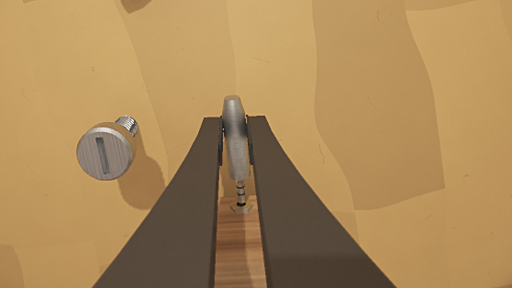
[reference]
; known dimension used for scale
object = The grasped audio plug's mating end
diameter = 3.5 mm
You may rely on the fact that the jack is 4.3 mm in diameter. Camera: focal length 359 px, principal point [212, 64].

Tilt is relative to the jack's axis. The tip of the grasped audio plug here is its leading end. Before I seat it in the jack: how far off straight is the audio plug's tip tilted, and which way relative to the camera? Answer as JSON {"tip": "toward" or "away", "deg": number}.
{"tip": "away", "deg": 5}
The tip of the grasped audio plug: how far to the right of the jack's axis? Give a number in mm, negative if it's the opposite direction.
0.5
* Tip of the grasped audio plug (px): [241, 201]
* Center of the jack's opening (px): [241, 204]
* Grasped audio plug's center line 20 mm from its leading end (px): [238, 161]
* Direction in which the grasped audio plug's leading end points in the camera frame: [0.10, 0.96, 0.26]
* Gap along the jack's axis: 1.3 mm
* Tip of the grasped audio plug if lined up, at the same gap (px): [240, 201]
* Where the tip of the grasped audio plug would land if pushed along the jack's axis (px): [242, 204]
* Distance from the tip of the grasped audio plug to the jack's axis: 0.6 mm
